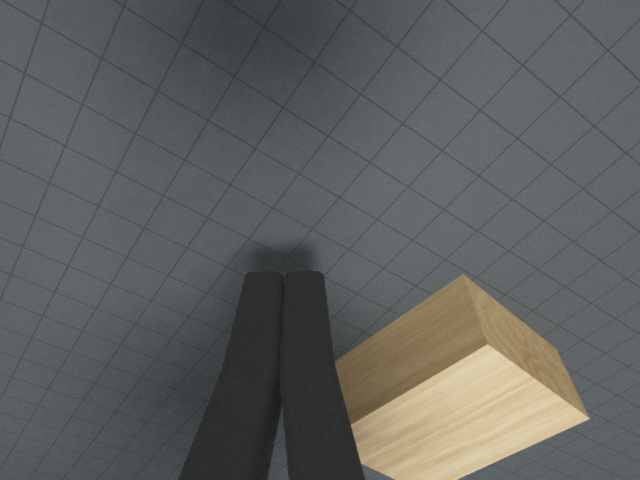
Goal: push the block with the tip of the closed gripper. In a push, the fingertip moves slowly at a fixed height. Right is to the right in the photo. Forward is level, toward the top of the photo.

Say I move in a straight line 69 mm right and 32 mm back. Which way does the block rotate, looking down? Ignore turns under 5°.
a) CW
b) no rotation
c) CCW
a

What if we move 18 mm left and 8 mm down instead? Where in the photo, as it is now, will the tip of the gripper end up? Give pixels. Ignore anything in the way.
[222, 276]

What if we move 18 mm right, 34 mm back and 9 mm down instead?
[347, 354]

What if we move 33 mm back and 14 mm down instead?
[293, 339]
